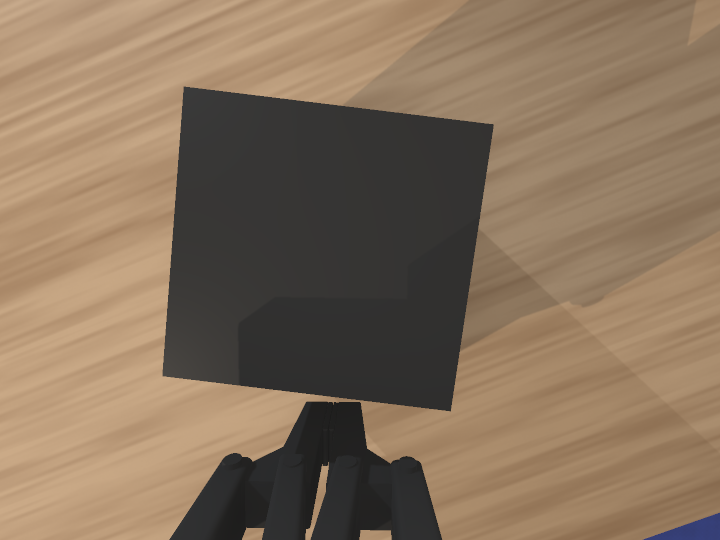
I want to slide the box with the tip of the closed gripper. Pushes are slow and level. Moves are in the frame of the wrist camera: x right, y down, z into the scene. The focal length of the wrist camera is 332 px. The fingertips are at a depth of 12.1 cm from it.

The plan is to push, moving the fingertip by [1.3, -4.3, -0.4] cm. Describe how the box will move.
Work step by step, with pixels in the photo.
The push goes from [333, 417] to [370, 300].
In the photo, it goes mostly up.
The center of mass is at [335, 250].
The push's line passes right of the center of mass.
Pushing up, right of the center of mass, turns it counterclockwise.
Answer: It slides, and turns counterclockwise by about 5° (seen from above).
